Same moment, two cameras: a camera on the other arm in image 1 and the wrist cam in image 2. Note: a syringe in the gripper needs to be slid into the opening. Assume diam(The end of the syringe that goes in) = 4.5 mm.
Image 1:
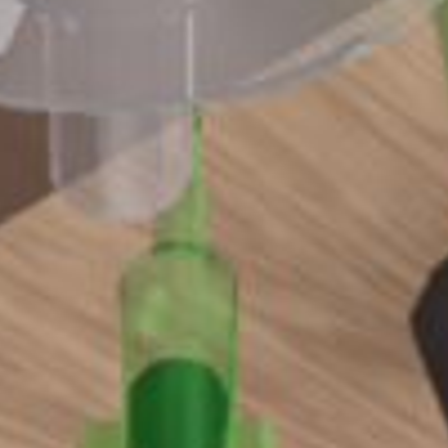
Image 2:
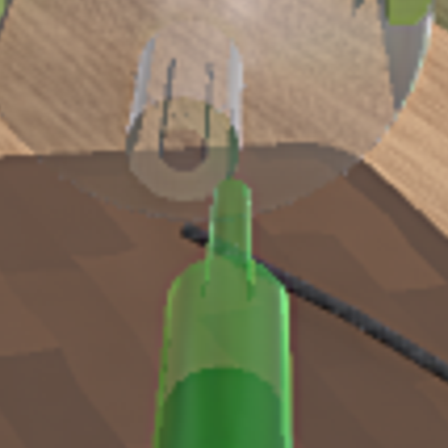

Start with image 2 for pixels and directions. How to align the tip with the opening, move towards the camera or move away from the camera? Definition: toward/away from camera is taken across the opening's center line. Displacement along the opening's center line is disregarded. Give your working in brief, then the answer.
Image 2: tip at [231, 194], opening at [182, 149]
Image 1: tip at [179, 121], opening at [120, 165]
Let g be the gap along the axis, d the offset away from image 2's camera, and s the offset to the right in image 2
s ≈ 5.1 mm
In image 2 it looks 3.9 mm out along the axis: 0.43 g + 0.9 d - 0.03 s = 3.9
In image 1 it looks -3.4 mm out along the axis: 0.65 g - 0.76 d - 0.03 s = -3.4
Solving: g = 0.2 mm, d = 4.4 mm
Answer: Towards
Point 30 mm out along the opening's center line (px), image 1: [124, 393]
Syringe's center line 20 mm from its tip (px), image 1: [178, 277]
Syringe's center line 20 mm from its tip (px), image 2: [228, 298]
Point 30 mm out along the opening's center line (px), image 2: [166, 308]
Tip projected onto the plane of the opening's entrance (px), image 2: [231, 193]
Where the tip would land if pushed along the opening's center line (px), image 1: [179, 119]
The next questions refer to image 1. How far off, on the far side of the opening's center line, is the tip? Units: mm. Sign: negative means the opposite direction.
+4.8
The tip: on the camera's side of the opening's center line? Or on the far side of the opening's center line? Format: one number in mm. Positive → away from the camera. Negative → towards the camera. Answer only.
+4.8
